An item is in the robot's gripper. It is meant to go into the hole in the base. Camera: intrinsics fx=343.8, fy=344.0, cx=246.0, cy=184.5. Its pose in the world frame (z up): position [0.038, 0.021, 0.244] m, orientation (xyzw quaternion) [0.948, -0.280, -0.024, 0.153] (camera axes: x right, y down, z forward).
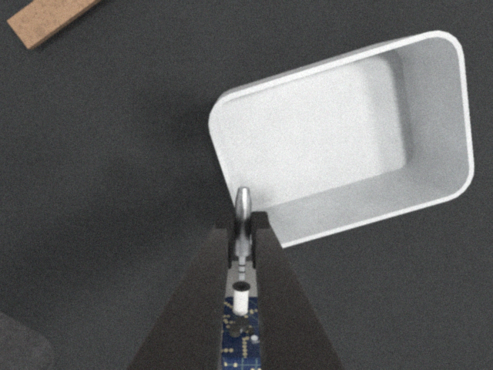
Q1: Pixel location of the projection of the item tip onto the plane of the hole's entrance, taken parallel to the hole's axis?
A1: (241, 290)

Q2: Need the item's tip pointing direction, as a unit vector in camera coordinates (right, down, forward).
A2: [-0.02, 0.98, 0.20]

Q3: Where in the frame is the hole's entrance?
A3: (241, 286)

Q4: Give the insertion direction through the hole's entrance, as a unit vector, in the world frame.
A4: [-0.57, -0.82, 0.00]

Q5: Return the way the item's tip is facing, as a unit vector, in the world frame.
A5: [-0.56, -0.82, 0.11]

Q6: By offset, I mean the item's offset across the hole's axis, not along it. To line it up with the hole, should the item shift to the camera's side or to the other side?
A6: the other side

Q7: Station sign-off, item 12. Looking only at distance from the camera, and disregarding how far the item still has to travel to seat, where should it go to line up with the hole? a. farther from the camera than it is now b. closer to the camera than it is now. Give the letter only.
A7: a

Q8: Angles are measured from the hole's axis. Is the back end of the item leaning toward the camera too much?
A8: No

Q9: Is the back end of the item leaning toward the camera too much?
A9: No

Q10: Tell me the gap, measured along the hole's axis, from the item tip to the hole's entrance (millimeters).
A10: 6.6 mm

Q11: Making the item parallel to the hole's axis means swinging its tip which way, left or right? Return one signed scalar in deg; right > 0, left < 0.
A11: -1

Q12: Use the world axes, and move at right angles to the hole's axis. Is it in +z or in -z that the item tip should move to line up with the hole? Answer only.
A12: -z

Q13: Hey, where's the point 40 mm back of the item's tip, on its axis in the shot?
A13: (243, 202)
